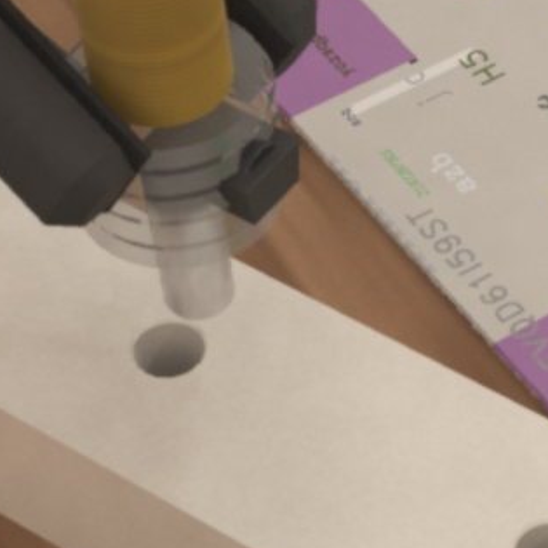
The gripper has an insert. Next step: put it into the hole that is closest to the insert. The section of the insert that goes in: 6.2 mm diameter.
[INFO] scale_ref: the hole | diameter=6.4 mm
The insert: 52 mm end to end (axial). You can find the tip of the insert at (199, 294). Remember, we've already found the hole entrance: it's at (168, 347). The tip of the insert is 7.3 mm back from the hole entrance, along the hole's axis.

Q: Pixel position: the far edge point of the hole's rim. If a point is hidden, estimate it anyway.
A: (163, 320)
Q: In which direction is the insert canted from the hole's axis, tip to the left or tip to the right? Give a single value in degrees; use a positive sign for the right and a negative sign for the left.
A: 0
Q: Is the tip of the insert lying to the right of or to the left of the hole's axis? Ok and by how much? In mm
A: 3 mm right
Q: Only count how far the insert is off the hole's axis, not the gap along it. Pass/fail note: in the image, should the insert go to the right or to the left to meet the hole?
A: To the left
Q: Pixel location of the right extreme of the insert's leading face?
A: (234, 288)
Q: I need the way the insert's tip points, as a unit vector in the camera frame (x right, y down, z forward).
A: [0.01, 0.58, 0.81]
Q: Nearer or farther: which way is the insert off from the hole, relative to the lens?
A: Nearer
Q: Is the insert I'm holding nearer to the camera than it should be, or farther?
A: It's nearer than it should be.
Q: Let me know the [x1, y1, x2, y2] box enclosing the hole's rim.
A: [132, 320, 204, 375]
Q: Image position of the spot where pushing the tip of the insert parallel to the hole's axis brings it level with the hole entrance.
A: (208, 349)
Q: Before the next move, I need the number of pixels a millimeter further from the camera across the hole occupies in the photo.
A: 8.5
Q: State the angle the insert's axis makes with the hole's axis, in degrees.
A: 0
